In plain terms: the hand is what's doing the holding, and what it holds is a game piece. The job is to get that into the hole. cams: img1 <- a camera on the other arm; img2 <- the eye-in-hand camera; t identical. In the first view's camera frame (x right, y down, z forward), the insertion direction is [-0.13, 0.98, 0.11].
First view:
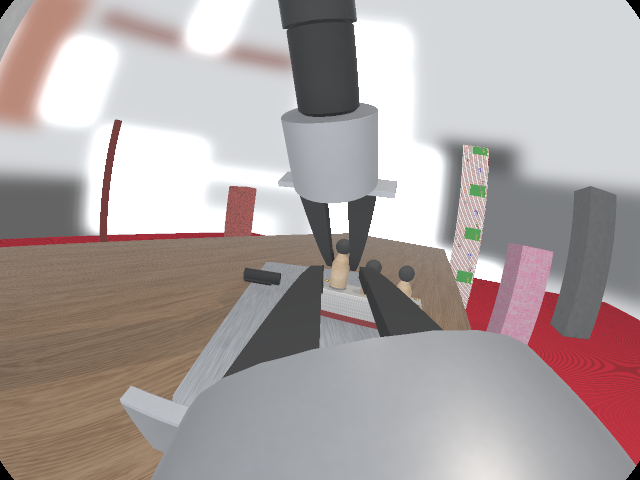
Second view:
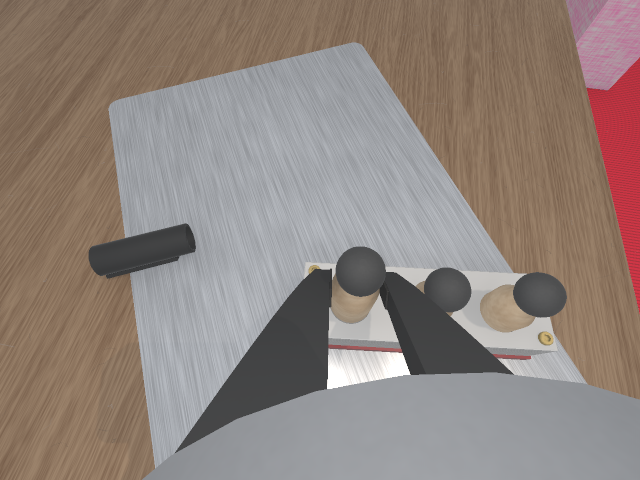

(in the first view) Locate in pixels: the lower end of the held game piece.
(337,286)
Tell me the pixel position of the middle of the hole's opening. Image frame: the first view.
(337,287)
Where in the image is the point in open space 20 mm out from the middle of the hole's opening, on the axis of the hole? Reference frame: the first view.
(340,271)
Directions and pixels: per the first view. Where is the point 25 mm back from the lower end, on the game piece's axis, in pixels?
(340,266)
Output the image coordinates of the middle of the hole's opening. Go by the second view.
(350,302)
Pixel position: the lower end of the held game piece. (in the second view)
(350,302)
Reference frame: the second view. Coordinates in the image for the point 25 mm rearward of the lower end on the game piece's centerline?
(354,288)
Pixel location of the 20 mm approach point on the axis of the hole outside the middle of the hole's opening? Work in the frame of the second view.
(353,292)
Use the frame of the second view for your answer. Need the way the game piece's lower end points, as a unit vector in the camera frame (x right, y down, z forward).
[-0.01, 0.43, 0.90]
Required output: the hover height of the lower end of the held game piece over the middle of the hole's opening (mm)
2
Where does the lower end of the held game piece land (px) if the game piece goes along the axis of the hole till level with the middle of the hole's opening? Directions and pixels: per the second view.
(350,302)
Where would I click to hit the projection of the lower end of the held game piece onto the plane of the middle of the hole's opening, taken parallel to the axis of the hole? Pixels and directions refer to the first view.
(337,287)
